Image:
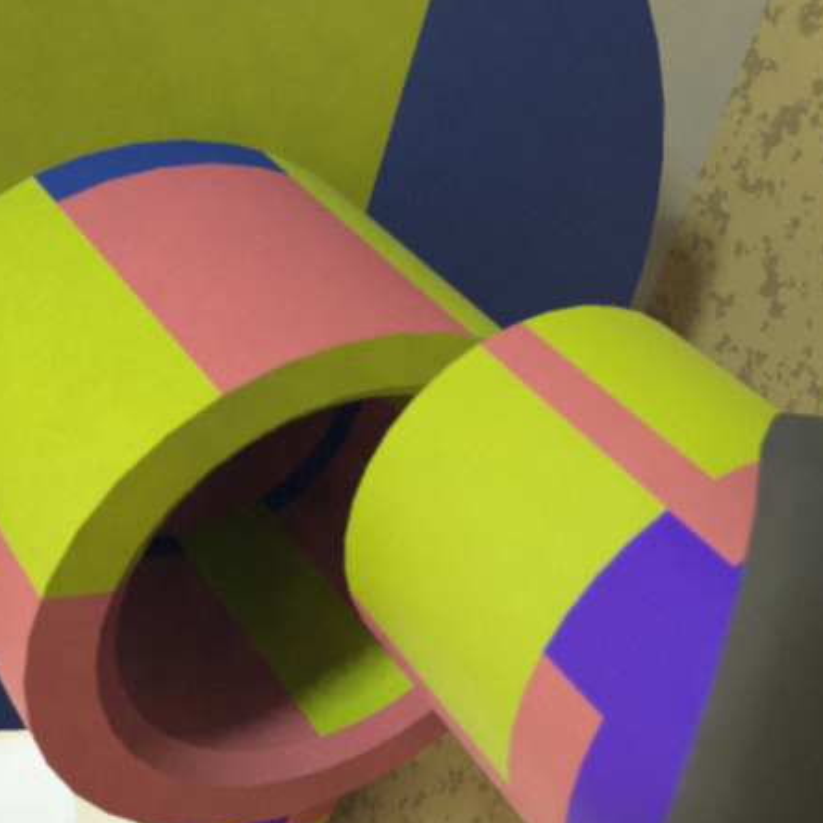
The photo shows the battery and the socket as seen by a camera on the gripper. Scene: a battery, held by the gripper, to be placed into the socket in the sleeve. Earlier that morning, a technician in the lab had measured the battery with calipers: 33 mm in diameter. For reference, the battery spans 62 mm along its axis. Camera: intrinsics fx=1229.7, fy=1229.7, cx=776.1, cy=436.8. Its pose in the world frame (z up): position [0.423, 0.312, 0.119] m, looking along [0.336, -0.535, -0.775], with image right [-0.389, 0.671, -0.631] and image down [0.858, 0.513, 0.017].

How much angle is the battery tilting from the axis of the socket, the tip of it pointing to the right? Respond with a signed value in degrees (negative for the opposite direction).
0
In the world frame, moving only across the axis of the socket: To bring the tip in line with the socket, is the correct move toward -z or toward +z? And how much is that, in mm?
+z, 7.2 mm
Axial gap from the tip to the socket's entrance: 8.5 mm
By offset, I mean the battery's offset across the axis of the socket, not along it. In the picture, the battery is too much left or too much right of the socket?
Too much right
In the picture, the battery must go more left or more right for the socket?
More left
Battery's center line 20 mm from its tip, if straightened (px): [700, 642]
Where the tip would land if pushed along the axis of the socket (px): [482, 436]
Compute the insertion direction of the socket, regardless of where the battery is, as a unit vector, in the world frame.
[0.00, -1.00, 0.00]
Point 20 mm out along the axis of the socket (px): [486, 751]
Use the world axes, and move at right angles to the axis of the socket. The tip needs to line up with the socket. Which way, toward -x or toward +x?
+x
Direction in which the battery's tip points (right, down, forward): [-0.66, -0.50, 0.57]
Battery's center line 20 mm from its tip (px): [695, 638]
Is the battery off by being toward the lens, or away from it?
Toward the lens, 4.3 mm.
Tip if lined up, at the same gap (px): [407, 656]
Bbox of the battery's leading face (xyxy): [344, 303, 701, 660]
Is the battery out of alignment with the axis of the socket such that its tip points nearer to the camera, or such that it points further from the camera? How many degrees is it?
Further, 2°
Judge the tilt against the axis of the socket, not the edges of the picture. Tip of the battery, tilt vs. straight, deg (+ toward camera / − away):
-2°
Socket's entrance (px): [355, 594]
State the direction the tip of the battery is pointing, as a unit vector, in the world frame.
[0.02, -1.00, -0.03]
